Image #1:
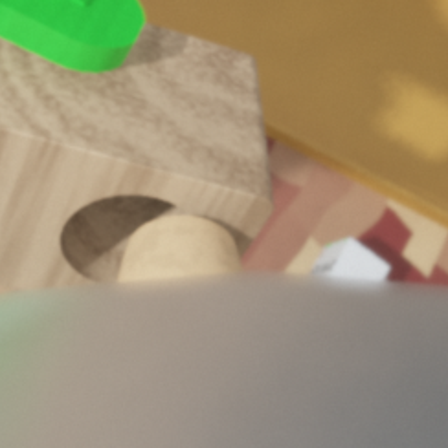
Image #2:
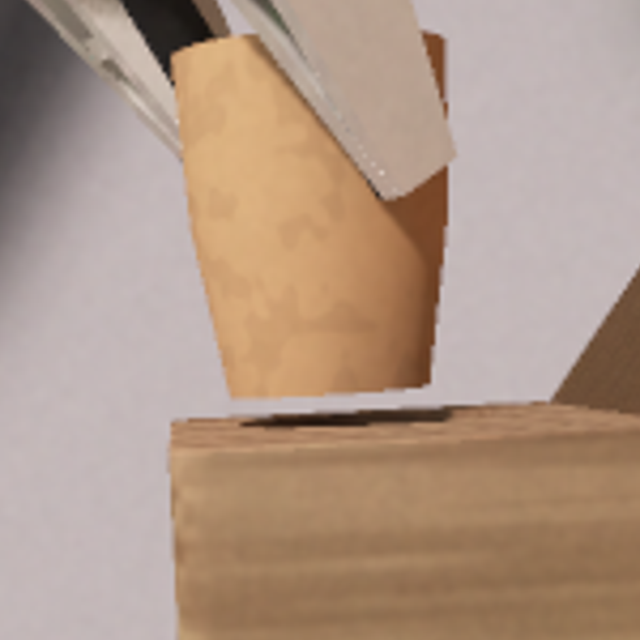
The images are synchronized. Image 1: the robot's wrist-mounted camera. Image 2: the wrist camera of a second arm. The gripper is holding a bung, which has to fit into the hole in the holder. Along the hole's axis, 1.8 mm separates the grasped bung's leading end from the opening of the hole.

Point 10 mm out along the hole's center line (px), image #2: (368, 269)
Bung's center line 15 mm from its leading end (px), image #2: (316, 177)
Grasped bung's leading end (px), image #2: (329, 391)
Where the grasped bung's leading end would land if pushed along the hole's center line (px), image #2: (330, 416)
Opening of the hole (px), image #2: (375, 418)
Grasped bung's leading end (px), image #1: (181, 253)
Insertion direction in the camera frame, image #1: [0.00, -0.65, 0.76]
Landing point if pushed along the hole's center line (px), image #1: (180, 242)
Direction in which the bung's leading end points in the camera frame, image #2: [0.06, 1.00, 0.04]
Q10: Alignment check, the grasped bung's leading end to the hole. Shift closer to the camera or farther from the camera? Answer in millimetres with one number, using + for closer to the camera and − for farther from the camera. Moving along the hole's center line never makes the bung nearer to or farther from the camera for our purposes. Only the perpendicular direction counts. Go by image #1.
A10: -0.3
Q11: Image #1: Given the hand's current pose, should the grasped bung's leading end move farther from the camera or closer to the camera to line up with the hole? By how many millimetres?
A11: Farther, 0.3 mm
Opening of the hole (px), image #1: (131, 244)
